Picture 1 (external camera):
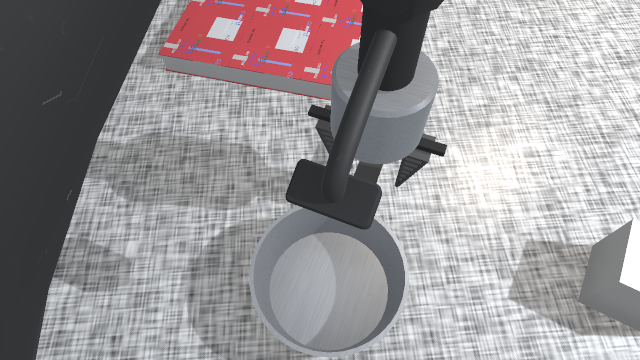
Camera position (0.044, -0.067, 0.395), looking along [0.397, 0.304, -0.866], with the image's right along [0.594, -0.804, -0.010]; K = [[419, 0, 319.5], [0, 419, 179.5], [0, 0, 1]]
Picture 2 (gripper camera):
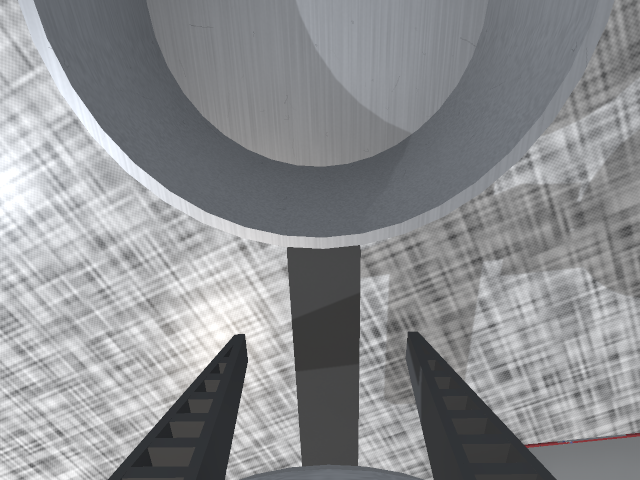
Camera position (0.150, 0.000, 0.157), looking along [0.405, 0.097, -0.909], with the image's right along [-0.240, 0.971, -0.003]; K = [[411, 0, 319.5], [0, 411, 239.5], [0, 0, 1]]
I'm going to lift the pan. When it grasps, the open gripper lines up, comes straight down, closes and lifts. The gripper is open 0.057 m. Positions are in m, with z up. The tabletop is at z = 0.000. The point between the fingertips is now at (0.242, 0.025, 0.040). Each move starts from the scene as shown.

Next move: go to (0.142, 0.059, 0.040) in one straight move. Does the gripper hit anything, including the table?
Yes

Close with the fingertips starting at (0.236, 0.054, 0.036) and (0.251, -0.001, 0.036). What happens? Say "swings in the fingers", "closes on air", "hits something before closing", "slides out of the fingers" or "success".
swings in the fingers
